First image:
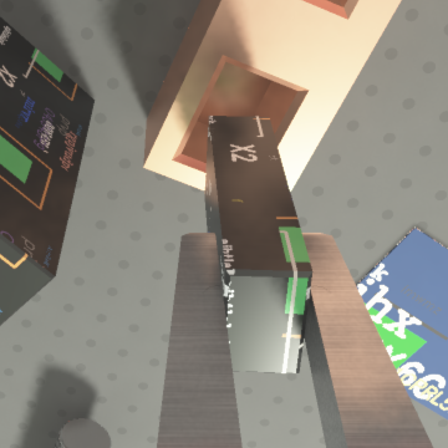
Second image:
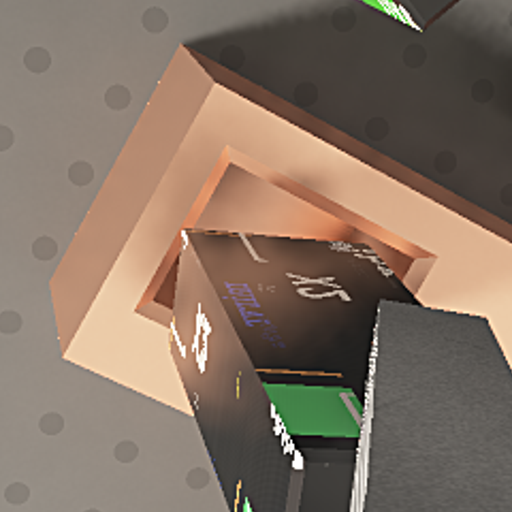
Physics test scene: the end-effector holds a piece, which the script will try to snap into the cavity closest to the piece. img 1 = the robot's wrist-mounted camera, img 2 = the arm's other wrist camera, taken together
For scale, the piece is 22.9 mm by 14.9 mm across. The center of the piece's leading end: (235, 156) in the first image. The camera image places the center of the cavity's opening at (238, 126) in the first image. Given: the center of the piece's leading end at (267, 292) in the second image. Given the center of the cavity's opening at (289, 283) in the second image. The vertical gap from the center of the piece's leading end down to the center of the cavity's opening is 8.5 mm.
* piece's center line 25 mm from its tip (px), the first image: (243, 205)
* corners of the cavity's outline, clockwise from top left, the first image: (226, 64), (299, 93), (250, 183), (181, 156)
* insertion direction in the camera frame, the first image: [0.06, -0.46, 0.89]
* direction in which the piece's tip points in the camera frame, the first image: [0.06, -0.46, 0.89]
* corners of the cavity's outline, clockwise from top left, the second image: (232, 165), (419, 262), (342, 394), (154, 305)
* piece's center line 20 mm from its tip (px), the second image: (300, 346)
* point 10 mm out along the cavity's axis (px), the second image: (305, 307)
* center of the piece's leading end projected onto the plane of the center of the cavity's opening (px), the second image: (255, 272)
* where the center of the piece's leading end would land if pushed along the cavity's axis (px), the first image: (233, 141)
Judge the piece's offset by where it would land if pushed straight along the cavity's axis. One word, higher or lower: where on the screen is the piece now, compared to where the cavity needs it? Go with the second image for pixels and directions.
higher
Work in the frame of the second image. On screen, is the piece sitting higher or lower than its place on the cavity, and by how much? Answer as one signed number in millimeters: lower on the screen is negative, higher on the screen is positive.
+2 mm
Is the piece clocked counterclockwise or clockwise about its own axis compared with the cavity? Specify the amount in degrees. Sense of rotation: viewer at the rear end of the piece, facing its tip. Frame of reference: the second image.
22 degrees counterclockwise
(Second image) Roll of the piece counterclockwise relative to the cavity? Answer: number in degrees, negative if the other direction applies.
22
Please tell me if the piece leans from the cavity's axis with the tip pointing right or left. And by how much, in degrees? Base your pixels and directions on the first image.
0 degrees
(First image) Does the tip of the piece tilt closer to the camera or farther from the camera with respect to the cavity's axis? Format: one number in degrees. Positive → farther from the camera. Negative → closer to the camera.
0
